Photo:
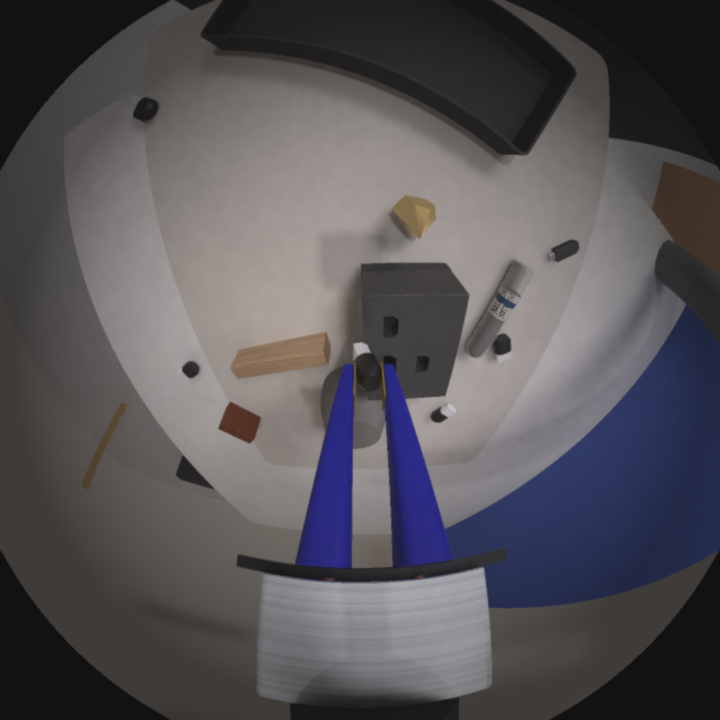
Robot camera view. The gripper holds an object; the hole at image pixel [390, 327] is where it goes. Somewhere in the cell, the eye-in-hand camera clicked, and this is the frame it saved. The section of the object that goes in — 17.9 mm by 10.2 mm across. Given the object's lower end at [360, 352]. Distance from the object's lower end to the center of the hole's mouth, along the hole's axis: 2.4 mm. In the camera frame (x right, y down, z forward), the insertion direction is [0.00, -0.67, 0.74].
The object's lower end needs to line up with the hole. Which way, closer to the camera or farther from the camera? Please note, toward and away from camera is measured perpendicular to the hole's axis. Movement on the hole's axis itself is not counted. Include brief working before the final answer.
Tip at [360, 352], hole at [390, 327]
Gap along the axis ≈ 2.4 mm
Pushed straight in, it lands at [360, 350]
Its miss has a component of 20.5 px farther from the camera
Scale that way ≈ 1.1 px/mm
Offset = 20.5 / 1.1 = 18.6 mm
Final answer: closer
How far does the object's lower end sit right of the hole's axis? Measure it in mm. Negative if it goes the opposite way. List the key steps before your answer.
Tip at [360, 352], hole at [390, 327]
Gap along the axis ≈ 2.4 mm
Pushed straight in, it lands at [360, 350]
Its miss has a component of 32.5 px left
Scale that way ≈ 1.39 px/mm
Offset = 32.5 / 1.39 = 23.4 mm
Final answer: -23.4
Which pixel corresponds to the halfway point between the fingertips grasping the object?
[368, 370]
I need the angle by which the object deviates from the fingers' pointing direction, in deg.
13 degrees
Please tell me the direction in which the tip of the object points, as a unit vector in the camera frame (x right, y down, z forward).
[-0.23, -0.64, 0.73]
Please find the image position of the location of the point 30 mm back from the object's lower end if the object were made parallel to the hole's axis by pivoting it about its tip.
[360, 381]
